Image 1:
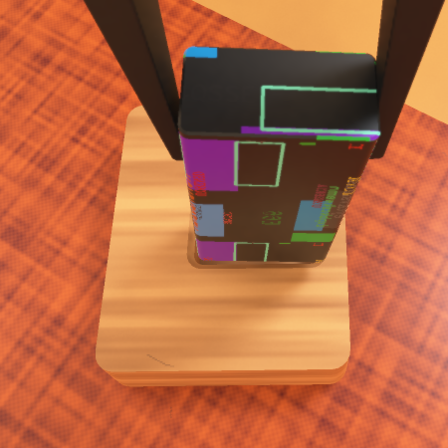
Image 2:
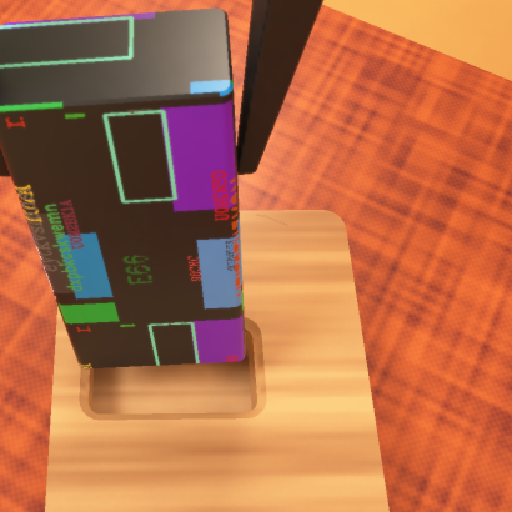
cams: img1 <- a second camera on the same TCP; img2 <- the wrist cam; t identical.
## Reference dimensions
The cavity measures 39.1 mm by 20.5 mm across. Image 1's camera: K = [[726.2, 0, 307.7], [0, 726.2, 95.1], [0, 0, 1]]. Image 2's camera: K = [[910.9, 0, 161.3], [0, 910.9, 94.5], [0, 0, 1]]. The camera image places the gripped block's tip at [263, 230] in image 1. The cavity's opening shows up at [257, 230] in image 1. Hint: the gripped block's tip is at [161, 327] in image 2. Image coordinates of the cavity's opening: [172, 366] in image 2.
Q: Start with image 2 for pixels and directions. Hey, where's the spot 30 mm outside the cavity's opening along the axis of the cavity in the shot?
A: [174, 313]
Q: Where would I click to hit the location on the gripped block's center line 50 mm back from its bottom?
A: [137, 201]
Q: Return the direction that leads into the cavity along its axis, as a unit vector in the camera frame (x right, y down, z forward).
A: [0.00, 0.61, 0.79]
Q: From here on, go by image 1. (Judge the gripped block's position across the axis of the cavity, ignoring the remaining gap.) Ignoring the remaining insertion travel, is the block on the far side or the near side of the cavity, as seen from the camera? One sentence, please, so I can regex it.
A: It is on the near side.
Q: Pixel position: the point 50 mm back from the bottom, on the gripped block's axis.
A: [271, 168]
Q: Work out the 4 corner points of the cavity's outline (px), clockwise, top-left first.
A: [197, 200], [318, 199], [319, 261], [192, 262]
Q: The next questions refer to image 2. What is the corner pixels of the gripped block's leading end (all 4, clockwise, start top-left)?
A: [83, 296], [239, 287], [244, 360], [80, 368]
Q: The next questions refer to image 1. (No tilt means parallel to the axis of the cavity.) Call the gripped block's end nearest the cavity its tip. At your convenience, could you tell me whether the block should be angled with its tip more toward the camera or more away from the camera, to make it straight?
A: Toward
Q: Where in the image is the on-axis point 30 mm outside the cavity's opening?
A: [250, 191]
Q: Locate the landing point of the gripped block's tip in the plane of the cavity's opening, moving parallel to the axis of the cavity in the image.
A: [265, 244]
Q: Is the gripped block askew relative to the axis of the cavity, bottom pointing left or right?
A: left
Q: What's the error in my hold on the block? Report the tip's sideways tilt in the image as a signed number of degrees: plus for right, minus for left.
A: -4°
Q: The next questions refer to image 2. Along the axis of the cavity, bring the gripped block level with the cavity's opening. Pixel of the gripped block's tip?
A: [161, 347]
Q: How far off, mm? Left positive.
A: 2.7 mm
